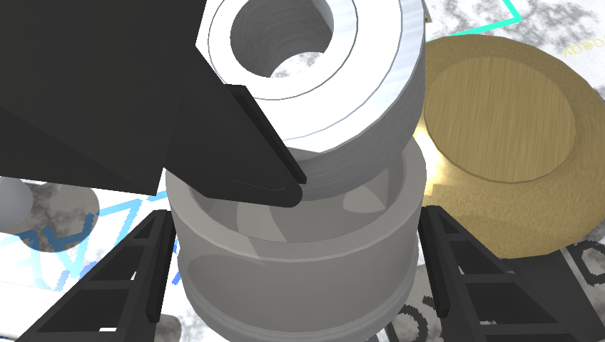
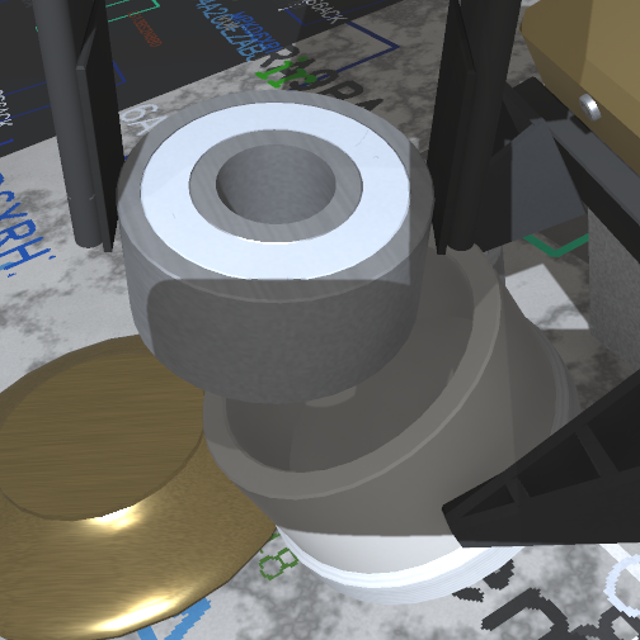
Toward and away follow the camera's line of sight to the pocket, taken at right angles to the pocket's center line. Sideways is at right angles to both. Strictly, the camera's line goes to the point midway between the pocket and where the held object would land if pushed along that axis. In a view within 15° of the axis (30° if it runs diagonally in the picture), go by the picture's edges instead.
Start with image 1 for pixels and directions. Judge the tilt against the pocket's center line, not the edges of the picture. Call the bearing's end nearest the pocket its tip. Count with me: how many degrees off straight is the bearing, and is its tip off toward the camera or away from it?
30 degrees, away from the camera.

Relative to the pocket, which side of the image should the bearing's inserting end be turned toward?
Left

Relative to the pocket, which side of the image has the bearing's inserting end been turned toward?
Right

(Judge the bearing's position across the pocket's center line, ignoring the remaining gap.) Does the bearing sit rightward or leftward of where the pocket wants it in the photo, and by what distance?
Rightward, 3 mm

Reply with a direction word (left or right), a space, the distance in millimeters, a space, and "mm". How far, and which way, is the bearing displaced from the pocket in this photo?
right 3 mm

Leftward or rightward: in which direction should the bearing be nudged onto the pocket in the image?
Leftward

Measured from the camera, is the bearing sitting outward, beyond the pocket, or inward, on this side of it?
Outward

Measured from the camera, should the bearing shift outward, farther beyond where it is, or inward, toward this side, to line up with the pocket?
Inward

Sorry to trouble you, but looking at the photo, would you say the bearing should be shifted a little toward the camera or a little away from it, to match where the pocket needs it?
toward
